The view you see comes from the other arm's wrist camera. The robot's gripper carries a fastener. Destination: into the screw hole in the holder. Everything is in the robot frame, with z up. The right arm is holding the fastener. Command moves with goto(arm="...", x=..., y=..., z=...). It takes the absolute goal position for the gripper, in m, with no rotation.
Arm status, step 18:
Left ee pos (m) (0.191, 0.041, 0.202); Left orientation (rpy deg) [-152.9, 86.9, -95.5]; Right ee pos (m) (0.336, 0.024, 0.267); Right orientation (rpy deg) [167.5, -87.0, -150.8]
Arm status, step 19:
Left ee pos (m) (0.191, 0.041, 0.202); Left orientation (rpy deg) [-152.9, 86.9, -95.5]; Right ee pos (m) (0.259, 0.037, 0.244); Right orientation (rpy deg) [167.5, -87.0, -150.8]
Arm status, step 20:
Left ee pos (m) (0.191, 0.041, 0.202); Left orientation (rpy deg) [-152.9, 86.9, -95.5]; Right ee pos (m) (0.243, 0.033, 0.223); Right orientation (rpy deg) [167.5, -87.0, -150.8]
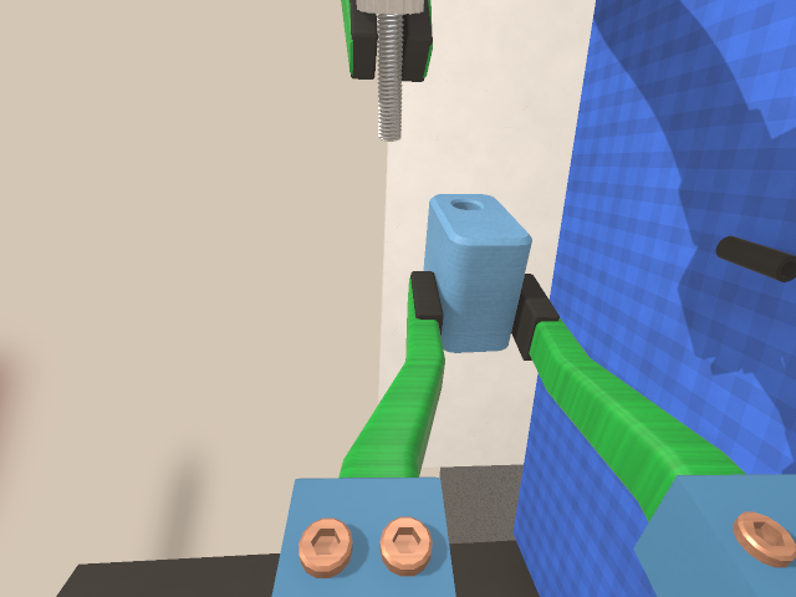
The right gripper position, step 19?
(0.259, 0.037, 0.244)
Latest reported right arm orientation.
[167.5, -87.0, -150.8]
